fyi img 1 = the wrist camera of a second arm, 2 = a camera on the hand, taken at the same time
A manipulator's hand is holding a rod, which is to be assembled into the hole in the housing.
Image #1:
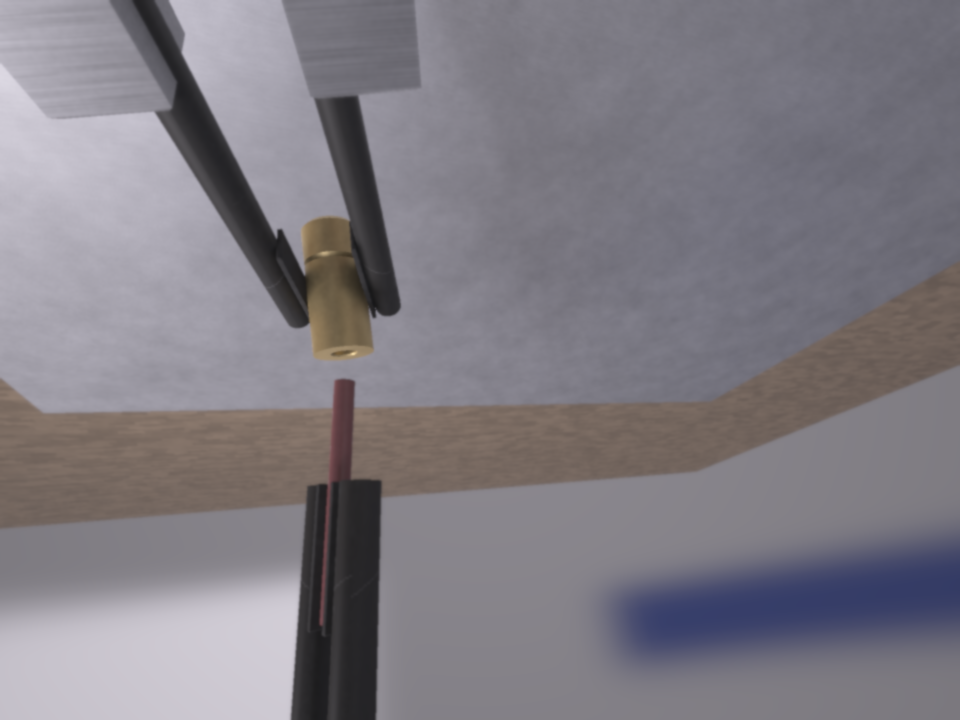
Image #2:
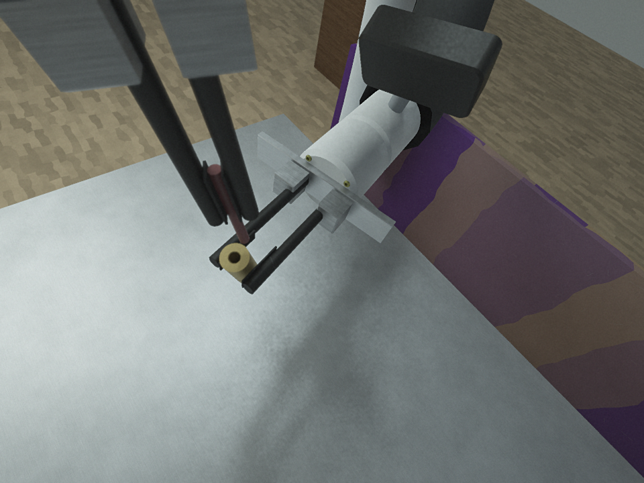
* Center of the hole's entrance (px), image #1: [344, 353]
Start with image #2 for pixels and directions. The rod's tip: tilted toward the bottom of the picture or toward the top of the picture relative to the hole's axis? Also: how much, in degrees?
Down, 10.3°
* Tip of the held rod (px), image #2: [244, 239]
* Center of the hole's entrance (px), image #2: [234, 257]
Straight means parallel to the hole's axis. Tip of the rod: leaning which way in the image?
Right
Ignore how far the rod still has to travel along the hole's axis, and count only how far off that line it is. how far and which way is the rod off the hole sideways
6.9 mm right
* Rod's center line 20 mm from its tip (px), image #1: [340, 460]
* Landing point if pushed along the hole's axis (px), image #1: [340, 344]
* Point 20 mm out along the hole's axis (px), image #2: [225, 247]
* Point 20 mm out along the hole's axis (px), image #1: [352, 423]
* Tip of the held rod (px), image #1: [344, 381]
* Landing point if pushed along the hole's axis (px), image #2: [248, 244]
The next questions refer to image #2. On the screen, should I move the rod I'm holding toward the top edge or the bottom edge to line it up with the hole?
bottom
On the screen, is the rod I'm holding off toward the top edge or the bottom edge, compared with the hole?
top
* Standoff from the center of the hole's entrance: 9.8 mm
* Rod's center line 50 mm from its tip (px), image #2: [218, 178]
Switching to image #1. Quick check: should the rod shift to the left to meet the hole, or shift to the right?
It should shift to the right.
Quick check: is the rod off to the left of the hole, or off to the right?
It's off to the left.
